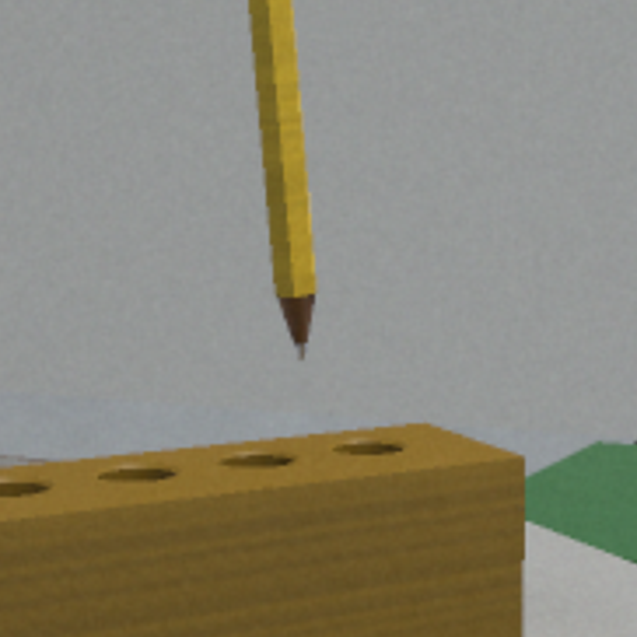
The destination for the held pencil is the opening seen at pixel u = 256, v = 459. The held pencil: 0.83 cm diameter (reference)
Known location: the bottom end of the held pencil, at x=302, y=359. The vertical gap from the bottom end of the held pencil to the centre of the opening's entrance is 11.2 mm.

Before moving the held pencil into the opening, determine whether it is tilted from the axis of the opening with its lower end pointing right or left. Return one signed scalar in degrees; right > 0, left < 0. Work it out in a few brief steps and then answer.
Lower end at x=302, y=359
50 mm back along its center line: x=277, y=83
If it were straight, that would be at x=301, y=81
The difference has a component of 24.2 px left
At about 5.74 px/mm, that's 24.2 / 5.74 = 4.2 mm
Its back end leans asin(4.2 / 50) = 5° that way, so its lower end points right
So: 5
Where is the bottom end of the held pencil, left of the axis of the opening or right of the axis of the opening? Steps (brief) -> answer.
Lower end at x=302, y=359, opening at x=256, y=459
Gap along the axis ≈ 11.2 mm
Pushed straight in, it lands at x=302, y=419
Its miss has a component of 45.3 px right
Scale that way ≈ 5.86 px/mm
Offset = 45.3 / 5.86 = 7.7 mm
So: right
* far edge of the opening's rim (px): x=257, y=451
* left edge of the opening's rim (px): x=218, y=459
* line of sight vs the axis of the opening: 78°
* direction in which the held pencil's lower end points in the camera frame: [0.05, 0.97, 0.22]
